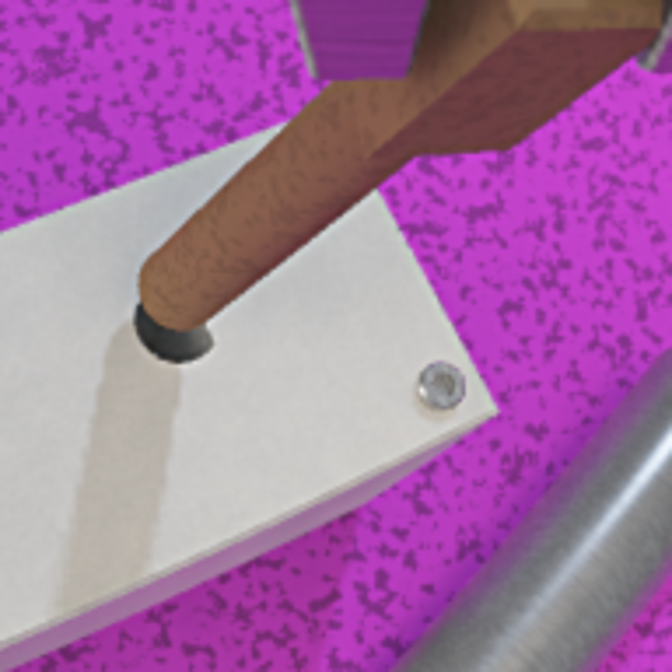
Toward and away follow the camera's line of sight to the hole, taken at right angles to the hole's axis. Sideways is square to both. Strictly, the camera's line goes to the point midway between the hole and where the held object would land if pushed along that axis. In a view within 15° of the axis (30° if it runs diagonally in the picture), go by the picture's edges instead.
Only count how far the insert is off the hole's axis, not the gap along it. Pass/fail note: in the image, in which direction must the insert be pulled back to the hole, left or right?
Right

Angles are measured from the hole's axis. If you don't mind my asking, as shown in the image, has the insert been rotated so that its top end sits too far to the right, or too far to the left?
Its top end sits 8° too far to the right.

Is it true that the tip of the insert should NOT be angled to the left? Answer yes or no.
yes

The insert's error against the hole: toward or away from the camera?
Away

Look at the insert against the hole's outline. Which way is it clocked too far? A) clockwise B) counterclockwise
A

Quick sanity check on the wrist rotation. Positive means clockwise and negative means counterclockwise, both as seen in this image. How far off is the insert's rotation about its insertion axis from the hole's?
15°

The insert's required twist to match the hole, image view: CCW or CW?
CCW
